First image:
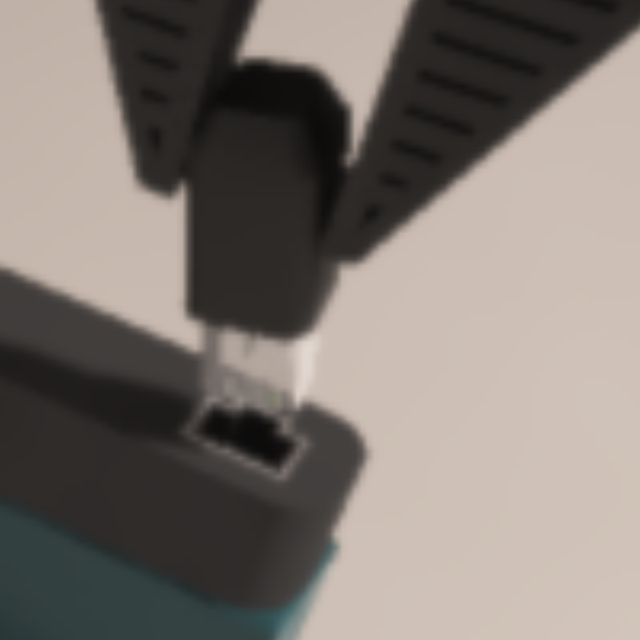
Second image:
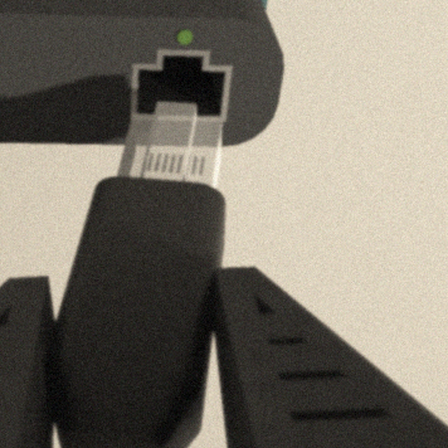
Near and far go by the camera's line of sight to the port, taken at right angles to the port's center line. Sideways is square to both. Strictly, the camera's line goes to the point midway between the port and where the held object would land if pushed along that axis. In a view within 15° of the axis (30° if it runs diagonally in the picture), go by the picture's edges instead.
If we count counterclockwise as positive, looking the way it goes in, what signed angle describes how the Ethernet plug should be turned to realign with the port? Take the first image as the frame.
-4°
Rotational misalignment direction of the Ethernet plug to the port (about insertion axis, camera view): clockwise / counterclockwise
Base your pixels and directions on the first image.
counterclockwise
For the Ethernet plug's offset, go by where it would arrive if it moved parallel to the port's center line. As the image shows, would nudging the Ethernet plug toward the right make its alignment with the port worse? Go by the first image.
No
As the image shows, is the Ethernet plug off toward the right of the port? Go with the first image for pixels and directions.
No
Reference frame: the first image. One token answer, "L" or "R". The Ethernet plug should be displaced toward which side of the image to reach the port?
R
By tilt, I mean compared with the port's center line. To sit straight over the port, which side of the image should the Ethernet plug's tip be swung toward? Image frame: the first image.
Left
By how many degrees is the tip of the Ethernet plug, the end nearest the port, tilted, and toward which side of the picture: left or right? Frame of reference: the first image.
13° to the right
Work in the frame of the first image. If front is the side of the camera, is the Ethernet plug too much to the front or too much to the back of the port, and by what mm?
Too much to the front, 1 mm.
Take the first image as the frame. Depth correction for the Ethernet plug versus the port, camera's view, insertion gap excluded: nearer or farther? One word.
farther
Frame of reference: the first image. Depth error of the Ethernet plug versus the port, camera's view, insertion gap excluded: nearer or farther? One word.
nearer
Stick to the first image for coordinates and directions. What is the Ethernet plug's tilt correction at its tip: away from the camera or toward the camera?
The tip needs 9° toward the camera.
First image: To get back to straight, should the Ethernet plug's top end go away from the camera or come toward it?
Away
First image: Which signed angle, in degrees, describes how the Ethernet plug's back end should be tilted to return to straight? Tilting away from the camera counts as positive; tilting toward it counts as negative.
+9°
